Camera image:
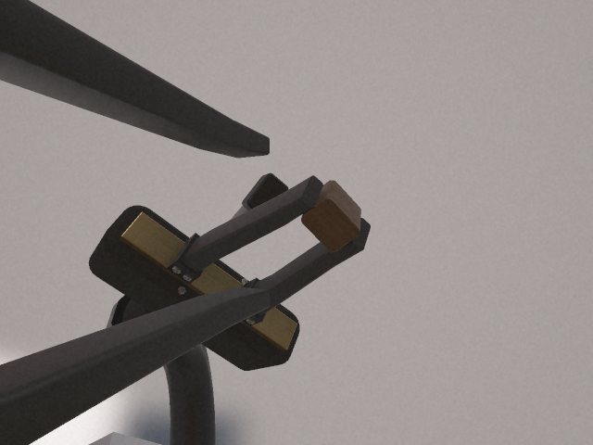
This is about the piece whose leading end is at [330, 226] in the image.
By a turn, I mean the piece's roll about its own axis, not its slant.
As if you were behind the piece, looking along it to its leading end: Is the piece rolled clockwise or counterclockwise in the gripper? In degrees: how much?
Counterclockwise, 4.3°

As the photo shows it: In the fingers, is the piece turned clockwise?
Yes

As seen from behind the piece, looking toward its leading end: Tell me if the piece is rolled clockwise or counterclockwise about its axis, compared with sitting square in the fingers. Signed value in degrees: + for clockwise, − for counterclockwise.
-4.3

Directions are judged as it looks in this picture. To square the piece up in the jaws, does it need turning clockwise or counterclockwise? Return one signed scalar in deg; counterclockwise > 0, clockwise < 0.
+4.3
